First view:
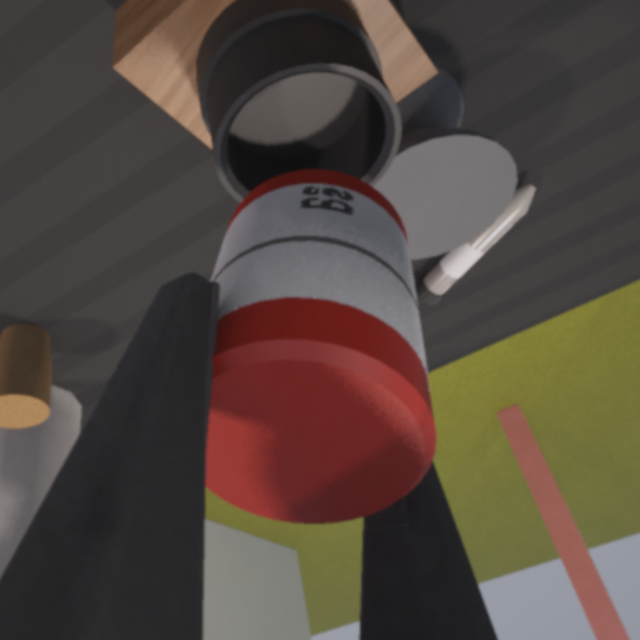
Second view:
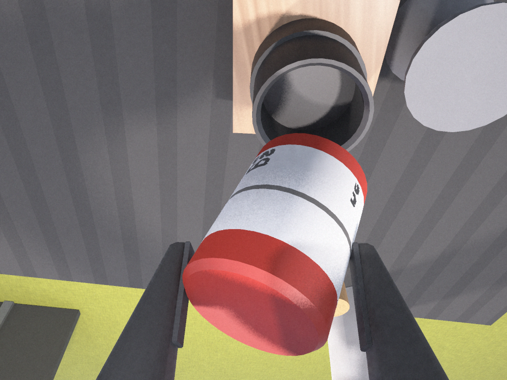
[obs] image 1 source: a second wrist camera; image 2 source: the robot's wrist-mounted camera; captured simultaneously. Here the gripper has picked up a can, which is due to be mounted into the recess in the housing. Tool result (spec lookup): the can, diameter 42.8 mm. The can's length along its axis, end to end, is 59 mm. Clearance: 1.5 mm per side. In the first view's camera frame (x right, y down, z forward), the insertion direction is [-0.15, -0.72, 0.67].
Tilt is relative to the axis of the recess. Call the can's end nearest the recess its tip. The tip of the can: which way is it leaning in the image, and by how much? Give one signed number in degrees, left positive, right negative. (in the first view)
-10°
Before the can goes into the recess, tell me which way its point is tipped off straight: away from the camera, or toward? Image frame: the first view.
Away
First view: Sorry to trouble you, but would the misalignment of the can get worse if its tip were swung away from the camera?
Yes
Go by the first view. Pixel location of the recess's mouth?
(308, 149)
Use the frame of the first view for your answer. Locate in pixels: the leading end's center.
(316, 247)
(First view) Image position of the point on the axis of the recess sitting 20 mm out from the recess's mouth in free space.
(323, 196)
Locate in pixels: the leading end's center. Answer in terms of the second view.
(309, 178)
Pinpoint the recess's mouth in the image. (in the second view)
(312, 117)
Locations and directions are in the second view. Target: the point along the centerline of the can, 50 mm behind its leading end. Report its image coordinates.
(261, 287)
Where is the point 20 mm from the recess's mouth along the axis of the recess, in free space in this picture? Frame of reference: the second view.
(316, 143)
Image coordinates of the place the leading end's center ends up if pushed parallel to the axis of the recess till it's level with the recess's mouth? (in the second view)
(303, 125)
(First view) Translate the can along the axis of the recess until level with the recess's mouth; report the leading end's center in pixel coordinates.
(289, 151)
